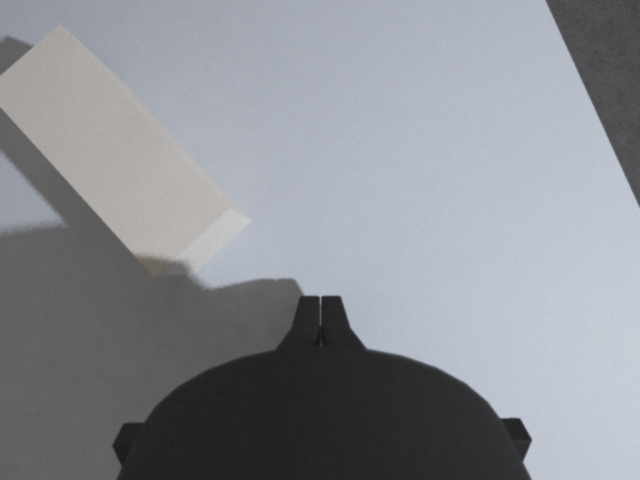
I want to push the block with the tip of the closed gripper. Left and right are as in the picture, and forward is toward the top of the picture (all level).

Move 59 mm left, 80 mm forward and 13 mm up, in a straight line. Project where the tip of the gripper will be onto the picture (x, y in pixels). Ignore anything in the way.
(141, 83)

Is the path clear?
No

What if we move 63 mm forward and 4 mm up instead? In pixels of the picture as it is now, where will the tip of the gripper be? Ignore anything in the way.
(320, 140)

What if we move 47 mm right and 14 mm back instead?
(454, 363)
